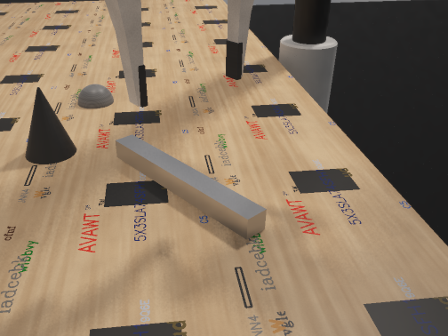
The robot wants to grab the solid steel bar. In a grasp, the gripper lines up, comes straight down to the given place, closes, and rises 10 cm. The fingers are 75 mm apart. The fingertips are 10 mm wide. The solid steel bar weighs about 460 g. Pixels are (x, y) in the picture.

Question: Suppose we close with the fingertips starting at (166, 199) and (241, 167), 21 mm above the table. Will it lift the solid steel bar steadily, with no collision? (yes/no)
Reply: no
